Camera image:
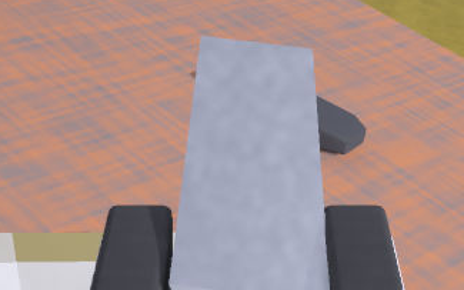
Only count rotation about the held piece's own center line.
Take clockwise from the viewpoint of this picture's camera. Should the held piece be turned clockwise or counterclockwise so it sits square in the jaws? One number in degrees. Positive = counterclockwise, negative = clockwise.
7
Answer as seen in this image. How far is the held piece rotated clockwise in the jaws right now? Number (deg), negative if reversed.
7
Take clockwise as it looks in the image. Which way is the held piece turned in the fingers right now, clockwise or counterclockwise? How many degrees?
Clockwise, 7 degrees
